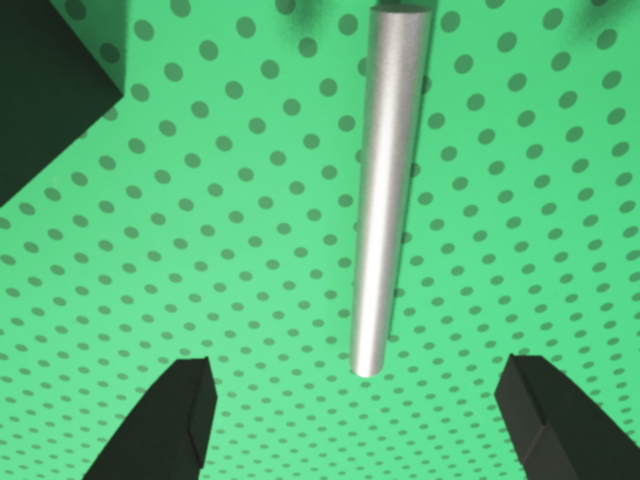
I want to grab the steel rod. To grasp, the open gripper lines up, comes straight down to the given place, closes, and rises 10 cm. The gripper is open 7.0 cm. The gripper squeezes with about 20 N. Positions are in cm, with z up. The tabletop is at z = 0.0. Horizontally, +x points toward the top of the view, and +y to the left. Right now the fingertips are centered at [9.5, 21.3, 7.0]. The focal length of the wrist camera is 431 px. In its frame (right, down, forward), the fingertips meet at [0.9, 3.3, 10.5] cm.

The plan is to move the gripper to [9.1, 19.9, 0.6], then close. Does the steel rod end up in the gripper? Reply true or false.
true

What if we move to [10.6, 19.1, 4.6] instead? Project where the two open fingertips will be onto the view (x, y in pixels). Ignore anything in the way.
[304, 279] and [559, 277]

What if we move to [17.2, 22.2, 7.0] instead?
[70, 36] and [573, 35]
